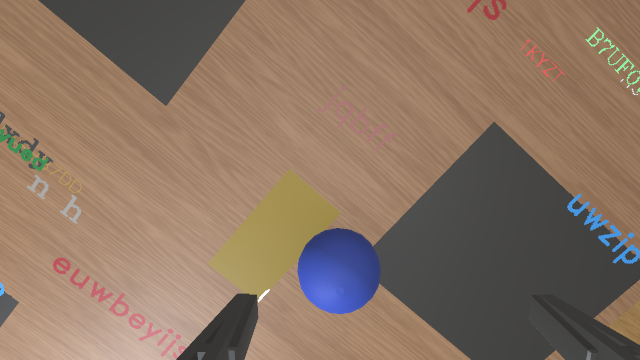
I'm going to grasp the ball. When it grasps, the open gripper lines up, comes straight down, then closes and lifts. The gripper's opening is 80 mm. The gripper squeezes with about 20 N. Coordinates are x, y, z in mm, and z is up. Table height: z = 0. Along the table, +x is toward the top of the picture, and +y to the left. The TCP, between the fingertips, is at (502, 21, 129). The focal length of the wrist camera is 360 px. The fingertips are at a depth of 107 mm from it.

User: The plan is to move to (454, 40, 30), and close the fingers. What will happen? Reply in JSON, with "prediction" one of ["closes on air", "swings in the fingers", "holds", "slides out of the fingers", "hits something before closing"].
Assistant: {"prediction": "holds"}

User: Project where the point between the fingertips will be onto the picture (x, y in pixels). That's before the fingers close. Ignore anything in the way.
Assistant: (328, 286)
